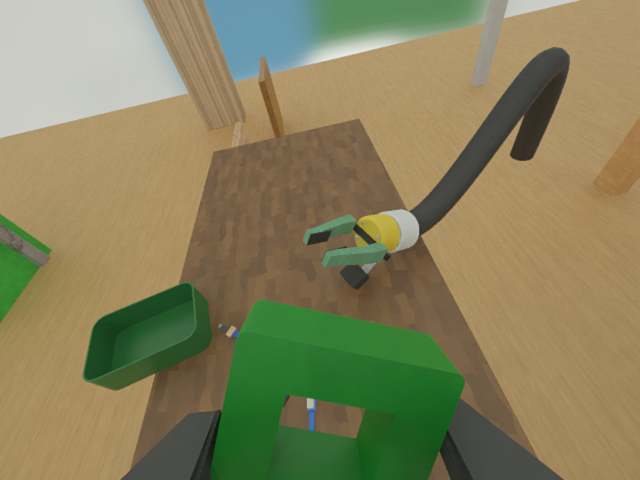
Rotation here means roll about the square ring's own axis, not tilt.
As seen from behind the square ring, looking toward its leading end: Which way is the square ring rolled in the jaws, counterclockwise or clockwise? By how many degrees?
clockwise, 16 degrees
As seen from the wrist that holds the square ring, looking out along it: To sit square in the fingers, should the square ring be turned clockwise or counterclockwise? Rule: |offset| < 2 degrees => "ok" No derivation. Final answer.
counterclockwise
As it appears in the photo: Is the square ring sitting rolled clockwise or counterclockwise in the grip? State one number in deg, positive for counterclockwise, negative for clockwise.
-16
